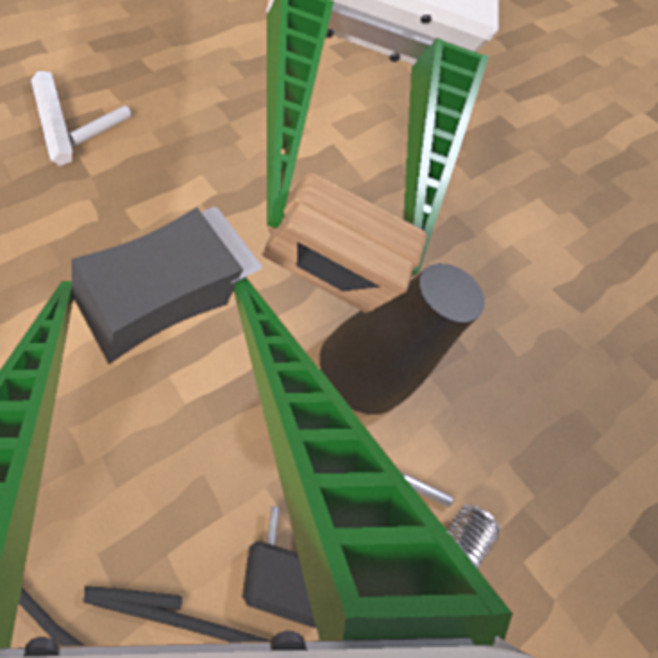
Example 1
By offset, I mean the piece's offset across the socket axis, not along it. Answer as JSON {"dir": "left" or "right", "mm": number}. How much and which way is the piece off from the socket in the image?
{"dir": "left", "mm": 33.0}

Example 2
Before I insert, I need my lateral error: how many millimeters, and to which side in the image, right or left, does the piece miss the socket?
33.0 mm, left

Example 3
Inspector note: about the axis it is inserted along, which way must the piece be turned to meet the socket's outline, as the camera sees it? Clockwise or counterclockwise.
clockwise

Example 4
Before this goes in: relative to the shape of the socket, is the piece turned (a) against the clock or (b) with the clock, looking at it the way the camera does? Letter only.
a

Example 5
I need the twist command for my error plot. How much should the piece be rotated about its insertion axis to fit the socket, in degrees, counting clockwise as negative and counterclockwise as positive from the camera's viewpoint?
-10°

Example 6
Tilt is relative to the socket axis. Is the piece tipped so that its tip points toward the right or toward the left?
Its tip points toward the right.

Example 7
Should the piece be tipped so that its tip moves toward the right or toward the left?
Its tip should move toward the left.

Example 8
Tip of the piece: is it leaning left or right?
Right.

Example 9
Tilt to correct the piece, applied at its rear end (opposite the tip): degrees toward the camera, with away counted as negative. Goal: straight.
-10°

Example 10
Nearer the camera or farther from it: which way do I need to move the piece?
Farther from it.

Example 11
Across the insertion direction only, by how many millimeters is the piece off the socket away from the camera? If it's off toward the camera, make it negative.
-7.4 mm

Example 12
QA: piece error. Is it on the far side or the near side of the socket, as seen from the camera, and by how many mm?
Near side, 7.4 mm
